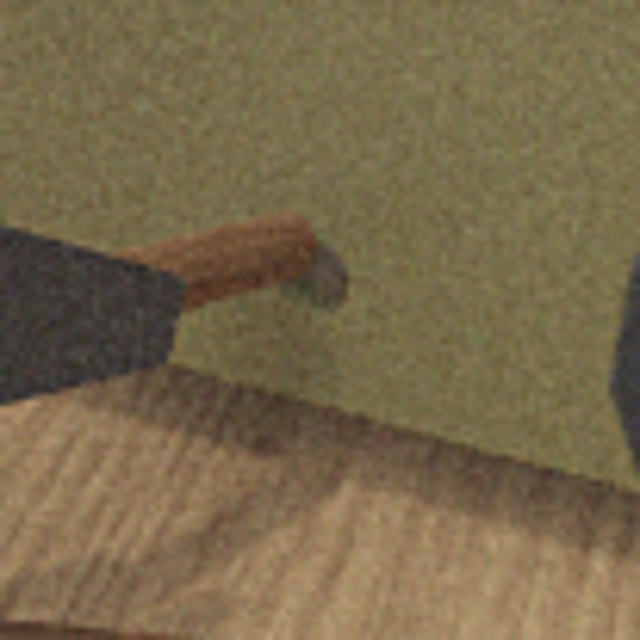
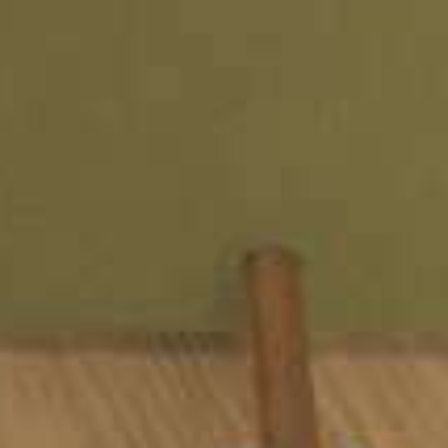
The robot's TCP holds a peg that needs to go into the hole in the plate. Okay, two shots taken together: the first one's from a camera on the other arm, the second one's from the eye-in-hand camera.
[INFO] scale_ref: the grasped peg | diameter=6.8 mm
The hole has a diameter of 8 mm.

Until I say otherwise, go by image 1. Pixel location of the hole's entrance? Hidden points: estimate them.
(312, 277)
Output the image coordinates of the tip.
(289, 245)
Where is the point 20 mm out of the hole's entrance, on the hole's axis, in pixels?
(202, 320)
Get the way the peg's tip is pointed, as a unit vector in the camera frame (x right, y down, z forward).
[0.52, -0.17, 0.83]
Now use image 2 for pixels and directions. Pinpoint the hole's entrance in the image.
(271, 266)
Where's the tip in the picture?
(271, 269)
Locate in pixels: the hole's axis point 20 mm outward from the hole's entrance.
(267, 372)
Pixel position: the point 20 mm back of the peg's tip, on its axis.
(282, 368)
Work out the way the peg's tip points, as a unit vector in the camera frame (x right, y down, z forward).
[-0.03, -0.66, 0.75]
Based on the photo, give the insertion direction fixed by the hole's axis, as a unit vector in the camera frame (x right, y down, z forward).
[0.05, -0.73, 0.69]
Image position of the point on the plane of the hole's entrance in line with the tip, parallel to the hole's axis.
(272, 241)
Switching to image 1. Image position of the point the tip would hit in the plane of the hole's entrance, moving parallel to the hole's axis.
(318, 234)
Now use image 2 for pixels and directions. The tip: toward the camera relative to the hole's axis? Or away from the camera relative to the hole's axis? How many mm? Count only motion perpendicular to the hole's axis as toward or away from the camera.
4.6 mm toward
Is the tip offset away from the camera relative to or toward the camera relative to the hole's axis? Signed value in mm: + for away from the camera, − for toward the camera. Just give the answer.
-4.6
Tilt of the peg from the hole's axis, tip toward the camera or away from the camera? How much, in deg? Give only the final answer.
6° away
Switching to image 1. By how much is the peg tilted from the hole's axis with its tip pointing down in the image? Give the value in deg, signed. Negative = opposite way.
2
